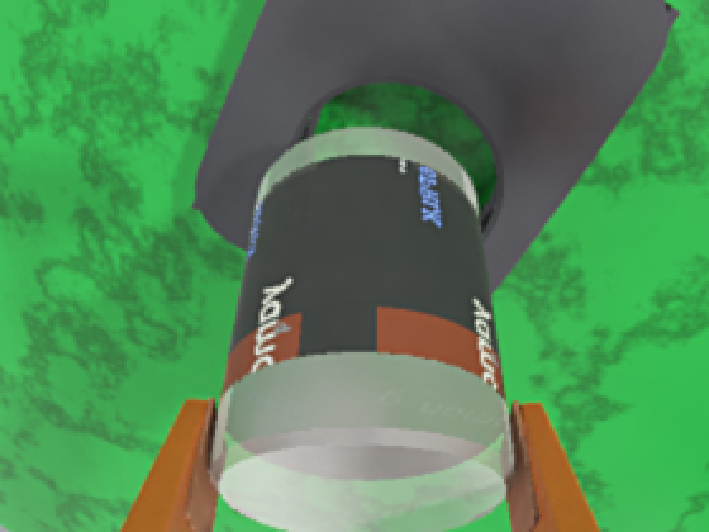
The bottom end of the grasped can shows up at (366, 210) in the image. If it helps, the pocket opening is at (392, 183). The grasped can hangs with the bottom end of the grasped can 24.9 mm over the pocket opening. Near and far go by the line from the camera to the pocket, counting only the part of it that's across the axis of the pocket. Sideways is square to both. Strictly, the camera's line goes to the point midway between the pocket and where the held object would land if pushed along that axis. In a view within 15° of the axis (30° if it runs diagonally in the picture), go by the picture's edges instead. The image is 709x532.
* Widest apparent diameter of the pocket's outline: 207 px
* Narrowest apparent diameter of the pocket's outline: 182 px
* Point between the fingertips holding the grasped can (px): (363, 430)
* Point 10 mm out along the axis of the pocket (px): (385, 198)
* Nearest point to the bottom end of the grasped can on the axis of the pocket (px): (373, 224)
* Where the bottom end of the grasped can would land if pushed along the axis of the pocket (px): (386, 170)
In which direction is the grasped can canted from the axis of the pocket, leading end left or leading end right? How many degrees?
Left, 17°
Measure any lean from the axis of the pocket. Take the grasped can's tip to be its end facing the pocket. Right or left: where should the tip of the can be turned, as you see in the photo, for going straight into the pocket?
right
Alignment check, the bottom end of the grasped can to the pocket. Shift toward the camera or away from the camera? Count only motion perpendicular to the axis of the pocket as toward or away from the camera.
Away
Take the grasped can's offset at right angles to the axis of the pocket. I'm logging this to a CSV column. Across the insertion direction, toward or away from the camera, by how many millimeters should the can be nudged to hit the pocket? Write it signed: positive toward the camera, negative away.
-3.0
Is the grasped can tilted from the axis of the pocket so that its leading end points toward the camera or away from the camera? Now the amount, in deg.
Toward, 10°
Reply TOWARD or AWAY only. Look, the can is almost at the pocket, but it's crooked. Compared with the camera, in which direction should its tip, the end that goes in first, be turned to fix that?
AWAY
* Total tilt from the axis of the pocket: 20°
